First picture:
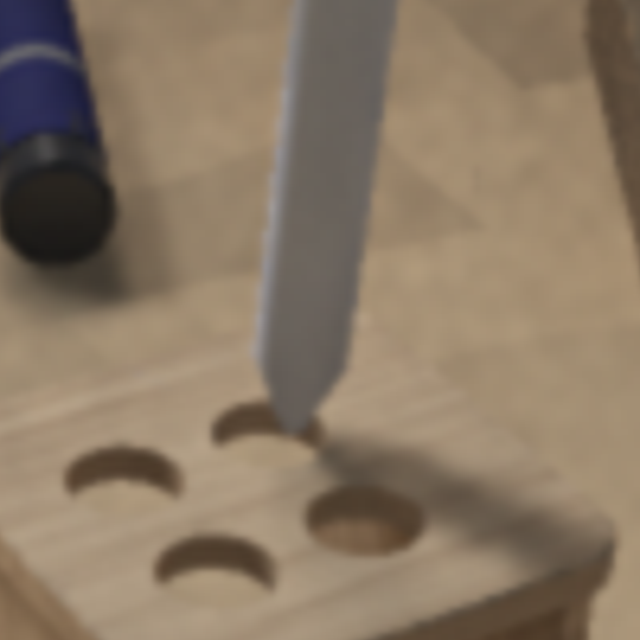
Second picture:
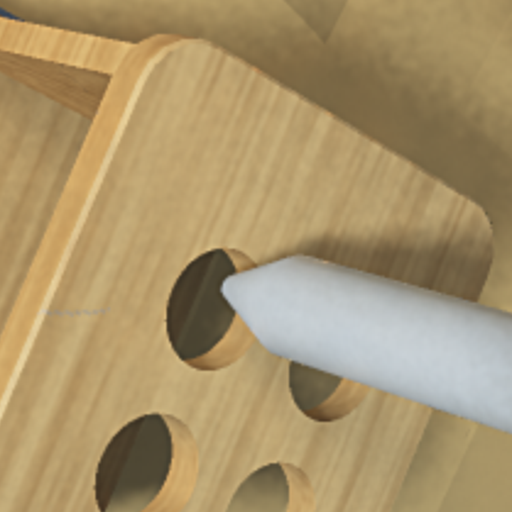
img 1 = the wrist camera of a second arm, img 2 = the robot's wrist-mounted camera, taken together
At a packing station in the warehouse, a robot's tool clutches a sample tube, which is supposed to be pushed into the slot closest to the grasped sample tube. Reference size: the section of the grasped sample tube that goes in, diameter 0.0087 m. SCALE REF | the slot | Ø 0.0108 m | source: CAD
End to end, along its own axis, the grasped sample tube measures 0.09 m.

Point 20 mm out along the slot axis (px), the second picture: [372, 363]
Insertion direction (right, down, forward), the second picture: [-0.66, -0.23, 0.72]

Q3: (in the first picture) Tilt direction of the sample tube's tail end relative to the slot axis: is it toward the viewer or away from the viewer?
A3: Toward

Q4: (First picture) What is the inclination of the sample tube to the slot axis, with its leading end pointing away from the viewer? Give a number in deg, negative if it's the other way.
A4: 2
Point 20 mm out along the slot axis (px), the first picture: [281, 244]
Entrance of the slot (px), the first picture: [269, 434]
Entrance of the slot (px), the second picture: [217, 309]
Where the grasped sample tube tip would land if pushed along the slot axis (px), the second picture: [230, 286]
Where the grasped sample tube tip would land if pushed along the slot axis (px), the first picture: [292, 429]

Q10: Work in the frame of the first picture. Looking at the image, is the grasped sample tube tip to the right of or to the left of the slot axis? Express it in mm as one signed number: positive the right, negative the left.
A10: 2
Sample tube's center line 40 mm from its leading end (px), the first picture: [340, 41]

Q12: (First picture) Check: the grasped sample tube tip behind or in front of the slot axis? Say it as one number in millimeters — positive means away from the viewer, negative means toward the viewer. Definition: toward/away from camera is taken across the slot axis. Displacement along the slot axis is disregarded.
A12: 1

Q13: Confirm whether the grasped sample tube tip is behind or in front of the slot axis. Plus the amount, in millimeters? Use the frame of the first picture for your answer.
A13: Behind, 1 mm

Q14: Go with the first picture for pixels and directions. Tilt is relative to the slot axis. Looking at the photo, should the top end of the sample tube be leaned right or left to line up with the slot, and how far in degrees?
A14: Left, 3°

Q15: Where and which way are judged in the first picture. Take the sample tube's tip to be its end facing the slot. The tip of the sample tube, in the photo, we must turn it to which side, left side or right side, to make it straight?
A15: right
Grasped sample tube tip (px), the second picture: [231, 287]
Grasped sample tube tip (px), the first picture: [292, 427]
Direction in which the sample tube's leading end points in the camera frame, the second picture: [-0.70, -0.23, 0.68]

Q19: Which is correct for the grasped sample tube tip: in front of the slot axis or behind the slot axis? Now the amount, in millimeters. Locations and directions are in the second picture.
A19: Behind, 1 mm
